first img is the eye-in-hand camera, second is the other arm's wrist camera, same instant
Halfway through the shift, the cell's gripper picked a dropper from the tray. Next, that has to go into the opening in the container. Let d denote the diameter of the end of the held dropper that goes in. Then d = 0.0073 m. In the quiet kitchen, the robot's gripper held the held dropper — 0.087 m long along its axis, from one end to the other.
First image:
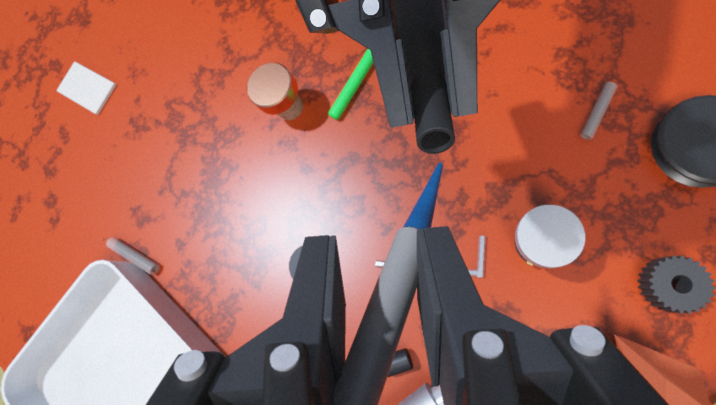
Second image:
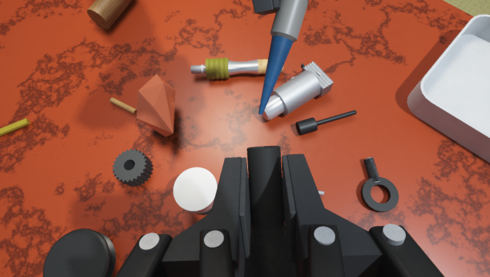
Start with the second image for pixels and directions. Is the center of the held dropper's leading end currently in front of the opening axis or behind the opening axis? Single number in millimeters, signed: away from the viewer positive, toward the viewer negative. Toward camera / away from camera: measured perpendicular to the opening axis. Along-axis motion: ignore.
-2.1
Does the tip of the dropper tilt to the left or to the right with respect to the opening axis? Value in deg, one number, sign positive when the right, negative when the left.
-20
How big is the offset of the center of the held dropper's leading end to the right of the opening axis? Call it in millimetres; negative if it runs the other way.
-0.4
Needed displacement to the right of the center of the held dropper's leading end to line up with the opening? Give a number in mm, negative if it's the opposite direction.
0.4
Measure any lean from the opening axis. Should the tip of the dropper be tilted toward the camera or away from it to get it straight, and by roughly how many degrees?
Toward the camera, 6°
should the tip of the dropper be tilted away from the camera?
no
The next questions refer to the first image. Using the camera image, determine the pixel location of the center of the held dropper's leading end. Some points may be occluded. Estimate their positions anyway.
(440, 164)
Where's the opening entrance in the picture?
(435, 141)
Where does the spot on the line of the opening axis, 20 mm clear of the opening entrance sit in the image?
(442, 193)
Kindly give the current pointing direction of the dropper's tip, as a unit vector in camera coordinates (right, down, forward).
[0.36, -0.75, 0.56]
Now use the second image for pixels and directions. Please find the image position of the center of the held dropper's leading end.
(260, 114)
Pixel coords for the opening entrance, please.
(263, 146)
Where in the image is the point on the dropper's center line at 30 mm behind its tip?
(286, 26)
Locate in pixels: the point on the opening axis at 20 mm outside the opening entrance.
(260, 89)
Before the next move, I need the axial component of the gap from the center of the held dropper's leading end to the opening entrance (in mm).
11.2 mm
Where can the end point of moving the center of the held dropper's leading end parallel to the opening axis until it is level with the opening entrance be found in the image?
(262, 147)
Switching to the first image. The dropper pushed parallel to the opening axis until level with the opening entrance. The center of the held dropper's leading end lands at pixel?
(436, 136)
